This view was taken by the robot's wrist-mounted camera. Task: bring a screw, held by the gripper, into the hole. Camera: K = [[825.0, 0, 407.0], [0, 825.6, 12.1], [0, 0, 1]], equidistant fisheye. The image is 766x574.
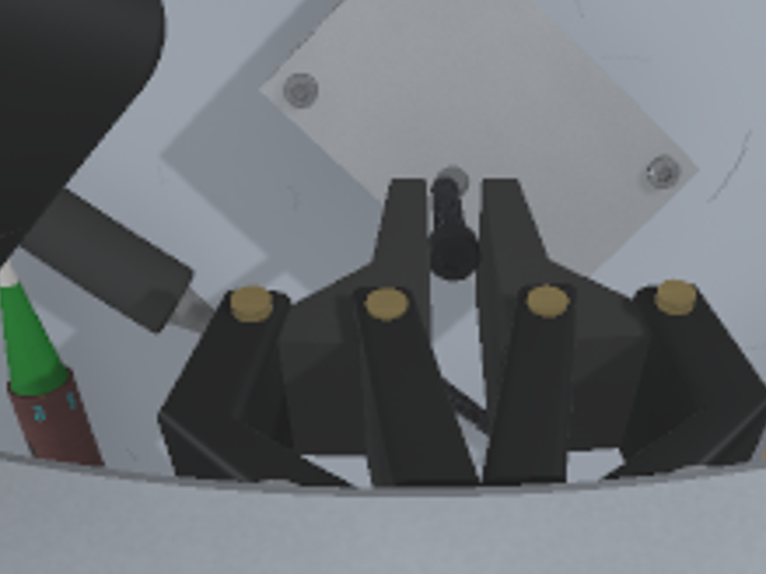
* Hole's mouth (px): [452, 182]
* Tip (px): [444, 188]
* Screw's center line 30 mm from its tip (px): [453, 256]
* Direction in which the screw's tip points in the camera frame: [0.00, -0.12, 0.99]
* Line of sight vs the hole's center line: 18.9°
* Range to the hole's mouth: 15.3 cm
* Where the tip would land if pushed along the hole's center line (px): [443, 178]
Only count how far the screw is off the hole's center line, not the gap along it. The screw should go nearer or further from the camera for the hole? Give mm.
Further, 1.2 mm.
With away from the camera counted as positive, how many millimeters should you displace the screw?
1.2 mm
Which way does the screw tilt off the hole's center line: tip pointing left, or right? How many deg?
0.0°
